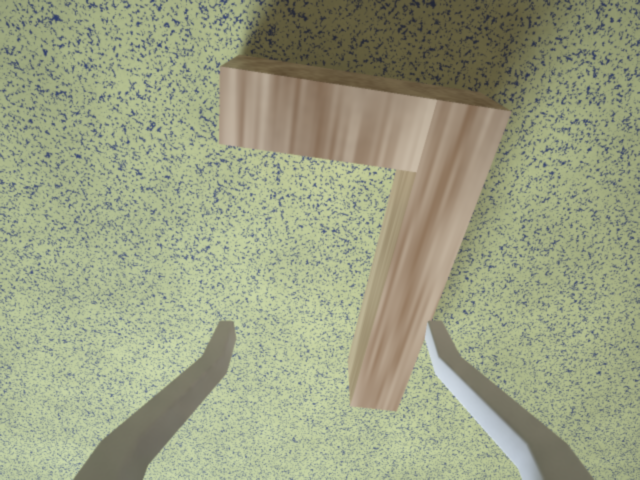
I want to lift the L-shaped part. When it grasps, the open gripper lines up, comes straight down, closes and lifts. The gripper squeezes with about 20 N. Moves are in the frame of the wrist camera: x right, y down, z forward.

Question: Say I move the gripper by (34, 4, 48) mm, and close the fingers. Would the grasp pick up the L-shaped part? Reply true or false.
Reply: true

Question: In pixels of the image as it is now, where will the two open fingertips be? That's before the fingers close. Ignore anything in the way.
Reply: (328, 315) and (470, 315)
